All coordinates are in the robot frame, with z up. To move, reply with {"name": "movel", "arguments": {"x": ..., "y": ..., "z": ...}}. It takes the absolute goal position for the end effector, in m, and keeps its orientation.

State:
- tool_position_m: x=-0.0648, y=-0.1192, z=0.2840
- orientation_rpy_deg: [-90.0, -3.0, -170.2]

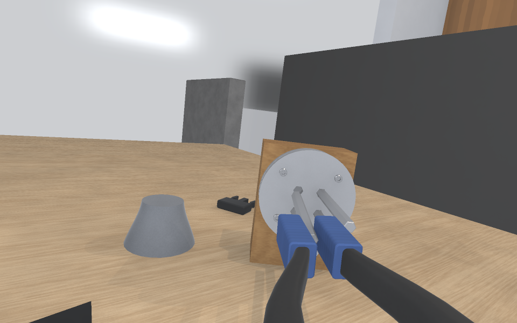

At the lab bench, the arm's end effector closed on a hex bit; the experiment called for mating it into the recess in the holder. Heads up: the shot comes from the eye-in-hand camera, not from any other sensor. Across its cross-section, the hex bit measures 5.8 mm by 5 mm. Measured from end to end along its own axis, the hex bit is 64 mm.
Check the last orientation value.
[-90.0, -3.0, -170.2]
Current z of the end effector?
0.2840 m
